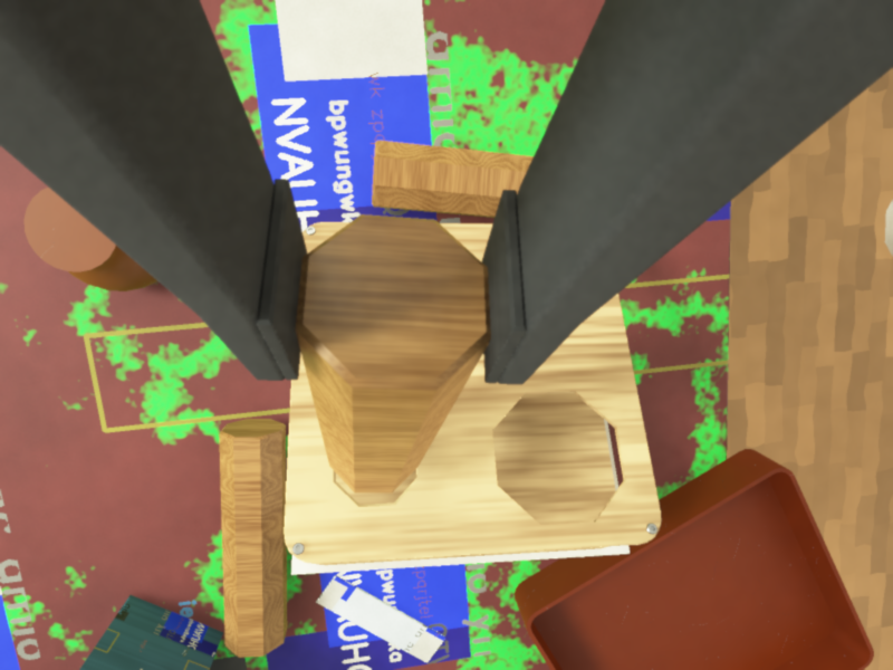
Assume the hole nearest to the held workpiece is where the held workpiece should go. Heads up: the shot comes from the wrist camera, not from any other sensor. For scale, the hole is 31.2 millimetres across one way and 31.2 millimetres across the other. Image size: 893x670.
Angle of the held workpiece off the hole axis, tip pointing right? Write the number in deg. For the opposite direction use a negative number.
-2
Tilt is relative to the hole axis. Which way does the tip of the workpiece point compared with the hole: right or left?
Left
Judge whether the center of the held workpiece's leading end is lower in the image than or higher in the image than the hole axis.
higher
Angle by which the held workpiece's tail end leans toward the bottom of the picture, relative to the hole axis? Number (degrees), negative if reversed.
0
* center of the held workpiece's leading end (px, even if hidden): (374, 449)
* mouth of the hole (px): (376, 462)
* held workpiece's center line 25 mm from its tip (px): (377, 433)
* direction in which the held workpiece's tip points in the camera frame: [-0.14, 0.38, 0.91]
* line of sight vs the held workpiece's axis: 11 degrees
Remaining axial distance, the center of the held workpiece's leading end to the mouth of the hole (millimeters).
Can't tell exactly when looking along the axis: roughly 10 to 34 mm. A look from the side would settle it.
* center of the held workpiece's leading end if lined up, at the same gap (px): (376, 452)
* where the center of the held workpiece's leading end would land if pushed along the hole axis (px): (375, 459)
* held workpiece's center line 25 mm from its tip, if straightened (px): (374, 433)
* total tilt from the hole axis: 2 degrees
